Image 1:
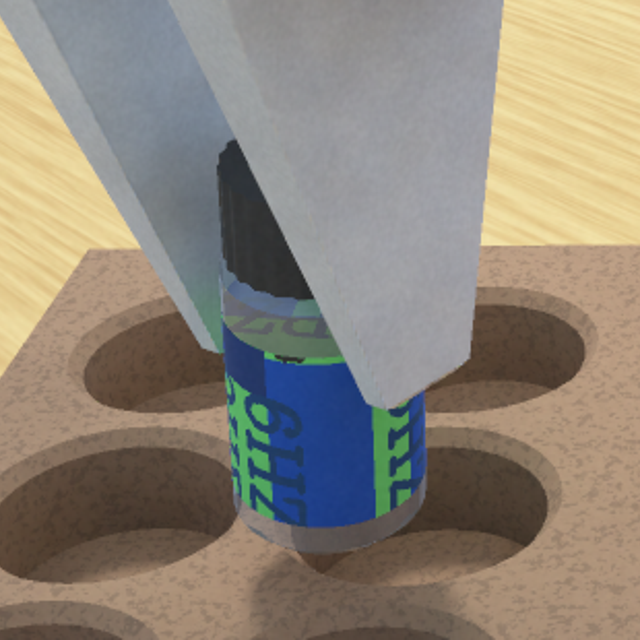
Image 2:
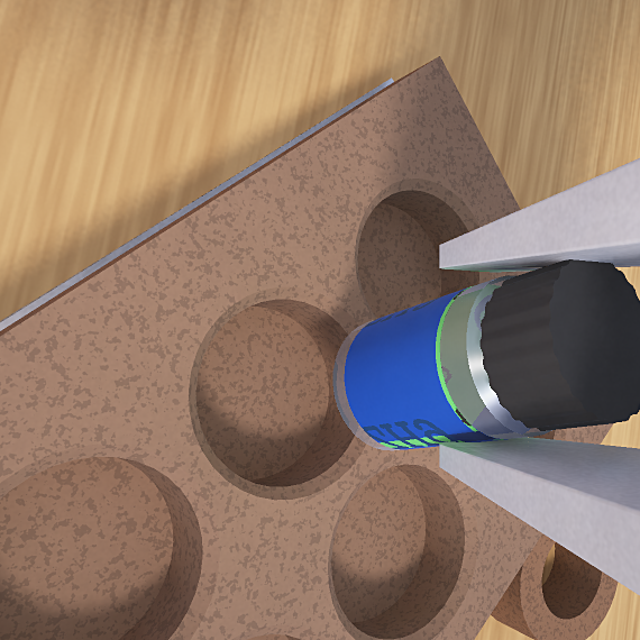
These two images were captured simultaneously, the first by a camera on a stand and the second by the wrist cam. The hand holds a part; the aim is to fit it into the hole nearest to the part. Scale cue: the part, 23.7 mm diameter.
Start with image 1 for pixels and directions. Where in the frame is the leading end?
(331, 503)
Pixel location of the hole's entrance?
(418, 501)
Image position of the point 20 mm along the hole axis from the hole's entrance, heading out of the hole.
(404, 366)
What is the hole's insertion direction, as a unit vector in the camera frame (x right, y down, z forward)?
[0.05, 0.93, 0.36]
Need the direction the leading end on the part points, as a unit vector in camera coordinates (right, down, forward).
[-0.02, 0.90, 0.44]
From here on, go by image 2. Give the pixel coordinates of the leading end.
(382, 385)
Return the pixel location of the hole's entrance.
(293, 391)
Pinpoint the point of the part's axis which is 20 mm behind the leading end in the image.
(455, 369)
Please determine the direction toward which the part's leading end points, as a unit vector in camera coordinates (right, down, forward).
[-0.65, 0.20, 0.73]
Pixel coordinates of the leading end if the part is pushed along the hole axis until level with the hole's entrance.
(360, 386)
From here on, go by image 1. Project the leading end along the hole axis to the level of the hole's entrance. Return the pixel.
(337, 552)
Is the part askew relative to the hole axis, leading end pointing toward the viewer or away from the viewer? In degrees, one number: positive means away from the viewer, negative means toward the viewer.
6
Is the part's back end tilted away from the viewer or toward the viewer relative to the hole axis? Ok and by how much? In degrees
6 degrees toward
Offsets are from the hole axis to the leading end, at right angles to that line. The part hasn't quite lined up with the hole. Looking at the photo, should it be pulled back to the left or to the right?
It should be pulled back to the right.
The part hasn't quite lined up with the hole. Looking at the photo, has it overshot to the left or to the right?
It has overshot to the left.
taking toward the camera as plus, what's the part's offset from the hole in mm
+9.0 mm
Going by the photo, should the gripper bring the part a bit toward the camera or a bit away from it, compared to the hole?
A bit away from the camera, 9.0 mm.
